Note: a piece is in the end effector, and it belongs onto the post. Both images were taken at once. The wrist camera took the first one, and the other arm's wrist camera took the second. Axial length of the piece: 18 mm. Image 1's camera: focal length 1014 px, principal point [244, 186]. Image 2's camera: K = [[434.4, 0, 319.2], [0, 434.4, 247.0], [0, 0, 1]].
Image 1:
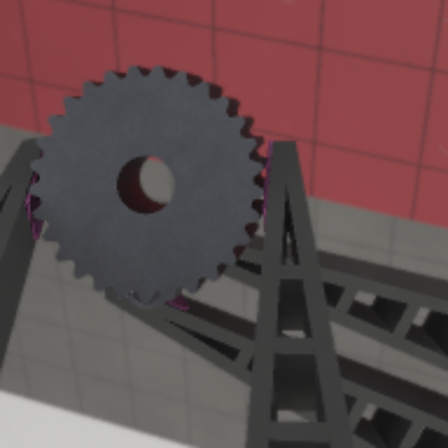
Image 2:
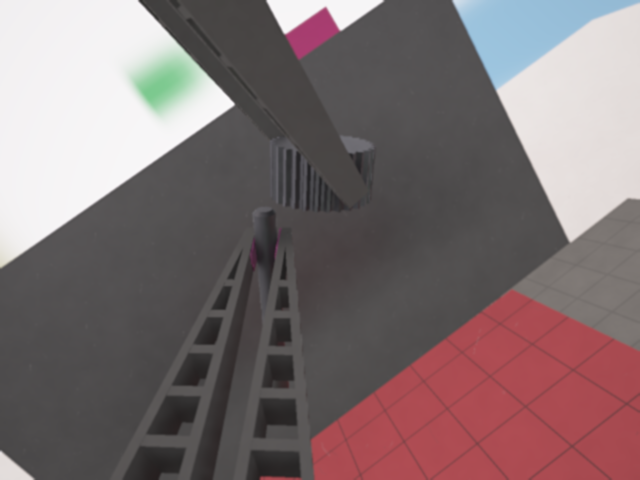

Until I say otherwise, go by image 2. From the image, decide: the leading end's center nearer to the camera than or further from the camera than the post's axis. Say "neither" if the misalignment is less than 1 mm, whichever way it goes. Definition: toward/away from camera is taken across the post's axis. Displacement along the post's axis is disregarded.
further
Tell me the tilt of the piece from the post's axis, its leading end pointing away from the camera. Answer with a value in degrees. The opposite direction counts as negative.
-1
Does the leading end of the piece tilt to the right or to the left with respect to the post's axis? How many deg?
left, 4°
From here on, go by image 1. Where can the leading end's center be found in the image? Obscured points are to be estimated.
[165, 177]
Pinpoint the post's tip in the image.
[145, 288]
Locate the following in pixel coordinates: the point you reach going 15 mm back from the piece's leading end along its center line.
[148, 183]
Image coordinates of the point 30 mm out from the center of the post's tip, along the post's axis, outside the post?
[104, 339]
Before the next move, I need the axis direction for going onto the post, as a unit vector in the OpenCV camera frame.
[0.09, -0.14, 0.99]
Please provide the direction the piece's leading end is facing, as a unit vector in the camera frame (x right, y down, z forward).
[0.09, -0.07, 0.99]
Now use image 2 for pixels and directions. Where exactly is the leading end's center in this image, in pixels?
[320, 195]
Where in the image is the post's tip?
[263, 209]
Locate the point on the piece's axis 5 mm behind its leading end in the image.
[321, 181]
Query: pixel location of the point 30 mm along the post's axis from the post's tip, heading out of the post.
[256, 116]
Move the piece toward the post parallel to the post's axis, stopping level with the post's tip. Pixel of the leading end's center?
[320, 204]
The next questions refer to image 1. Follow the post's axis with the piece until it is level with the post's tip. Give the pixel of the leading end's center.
[168, 175]
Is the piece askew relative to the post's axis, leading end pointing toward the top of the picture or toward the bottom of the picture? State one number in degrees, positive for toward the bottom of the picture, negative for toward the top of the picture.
4
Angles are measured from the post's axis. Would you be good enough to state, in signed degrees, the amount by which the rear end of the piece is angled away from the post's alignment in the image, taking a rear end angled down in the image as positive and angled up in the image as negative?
-4°
